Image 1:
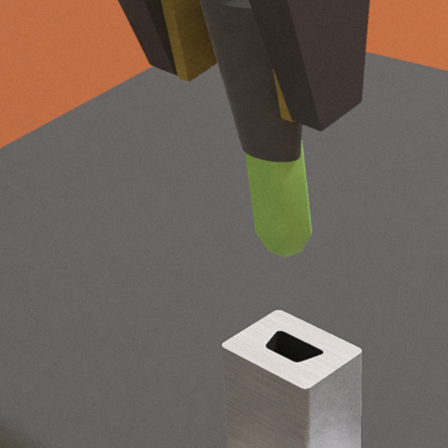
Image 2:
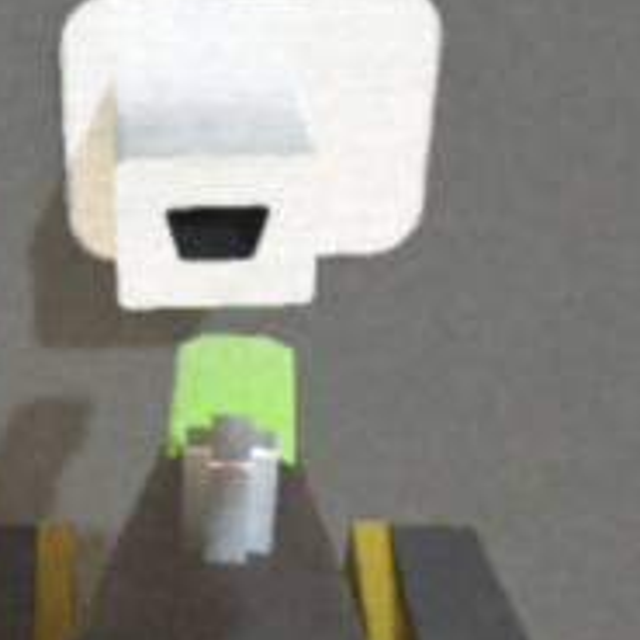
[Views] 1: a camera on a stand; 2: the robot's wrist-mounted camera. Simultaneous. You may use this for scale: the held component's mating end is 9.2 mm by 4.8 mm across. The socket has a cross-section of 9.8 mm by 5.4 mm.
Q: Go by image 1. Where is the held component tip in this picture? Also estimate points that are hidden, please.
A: (282, 250)
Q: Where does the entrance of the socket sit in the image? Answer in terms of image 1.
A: (291, 347)
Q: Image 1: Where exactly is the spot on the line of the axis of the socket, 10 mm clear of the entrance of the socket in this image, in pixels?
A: (290, 294)
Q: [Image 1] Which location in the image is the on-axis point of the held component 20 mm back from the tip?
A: (268, 130)
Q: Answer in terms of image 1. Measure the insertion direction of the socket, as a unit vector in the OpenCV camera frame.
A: [0.03, 0.88, 0.47]
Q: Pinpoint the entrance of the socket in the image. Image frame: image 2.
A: (217, 234)
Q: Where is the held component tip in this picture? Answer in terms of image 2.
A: (235, 352)
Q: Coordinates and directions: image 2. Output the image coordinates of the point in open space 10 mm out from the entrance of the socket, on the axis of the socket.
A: (223, 280)
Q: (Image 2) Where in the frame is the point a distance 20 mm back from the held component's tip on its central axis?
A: (227, 489)
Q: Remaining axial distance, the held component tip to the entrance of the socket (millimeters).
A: 19.2 mm
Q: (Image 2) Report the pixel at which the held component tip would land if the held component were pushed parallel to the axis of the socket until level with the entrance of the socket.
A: (221, 255)
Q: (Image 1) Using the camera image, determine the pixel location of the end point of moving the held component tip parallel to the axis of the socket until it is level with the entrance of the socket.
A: (284, 354)
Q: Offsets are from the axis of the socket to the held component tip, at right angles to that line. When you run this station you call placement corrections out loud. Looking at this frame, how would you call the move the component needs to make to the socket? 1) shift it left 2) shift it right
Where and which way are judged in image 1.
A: 2
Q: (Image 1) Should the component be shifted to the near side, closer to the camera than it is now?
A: No
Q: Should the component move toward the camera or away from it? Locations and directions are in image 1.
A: away
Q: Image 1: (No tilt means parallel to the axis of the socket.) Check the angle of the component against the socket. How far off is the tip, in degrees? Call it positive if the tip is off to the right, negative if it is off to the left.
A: +5°
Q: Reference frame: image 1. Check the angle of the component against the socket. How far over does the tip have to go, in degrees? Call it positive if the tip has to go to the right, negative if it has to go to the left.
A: -5°
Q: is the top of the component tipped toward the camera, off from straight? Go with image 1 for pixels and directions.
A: no
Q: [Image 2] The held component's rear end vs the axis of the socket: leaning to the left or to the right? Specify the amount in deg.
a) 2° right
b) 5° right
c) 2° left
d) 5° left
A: d
